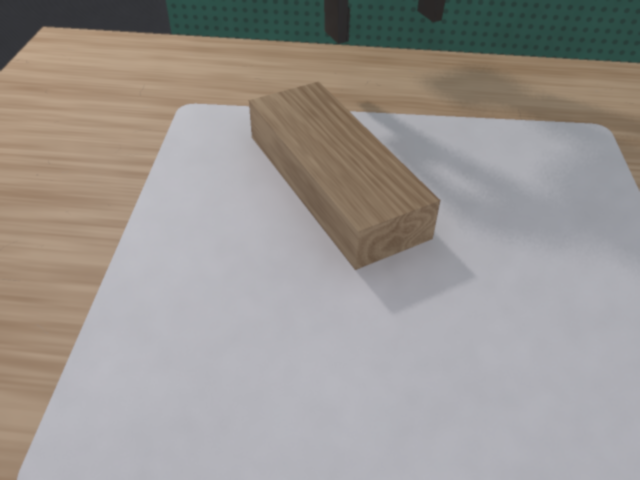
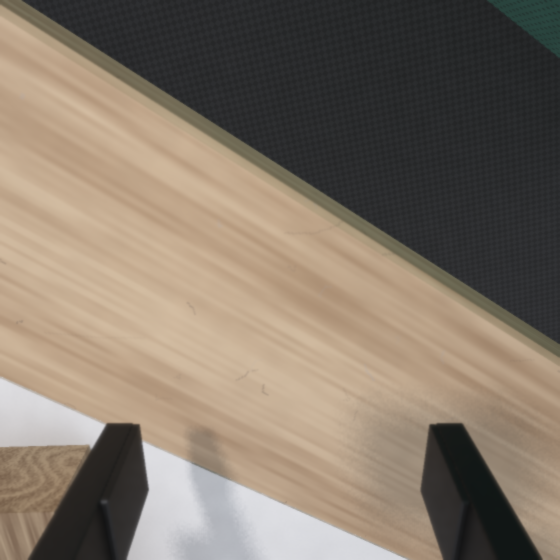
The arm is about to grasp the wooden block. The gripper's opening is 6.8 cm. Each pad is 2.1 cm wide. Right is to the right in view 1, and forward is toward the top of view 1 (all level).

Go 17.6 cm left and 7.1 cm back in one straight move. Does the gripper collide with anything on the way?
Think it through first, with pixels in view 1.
Path of the gripper's tip: (384, 25) to (110, 75)
Height above the table: 4.0 cm to 3.9 cm
Nothing is in the way.
Answer: No
